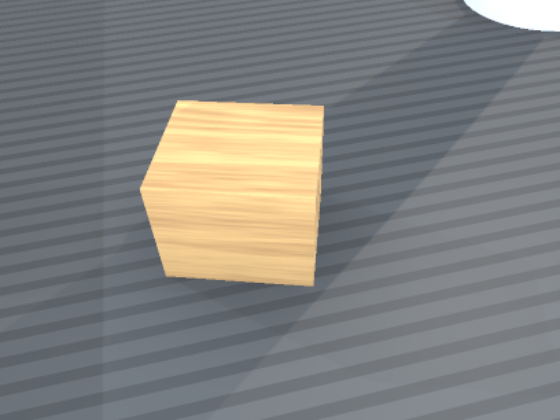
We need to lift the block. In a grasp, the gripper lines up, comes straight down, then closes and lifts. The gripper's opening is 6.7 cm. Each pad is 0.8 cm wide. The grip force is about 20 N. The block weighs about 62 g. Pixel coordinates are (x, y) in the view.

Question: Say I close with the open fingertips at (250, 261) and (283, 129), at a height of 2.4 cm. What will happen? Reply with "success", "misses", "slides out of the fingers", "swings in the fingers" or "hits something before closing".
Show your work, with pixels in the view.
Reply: Way in: clear.
The fingers overlap it by 1.9 cm from their tips.
Width at the pads: 4.7 cm
Once gripped, the pads press on it head-on.
Weight: about 62 g
Center of mass: (244, 191), 0.9 cm horizontally from the middle of where it's gripped
The pads can hold that.
Answer: success
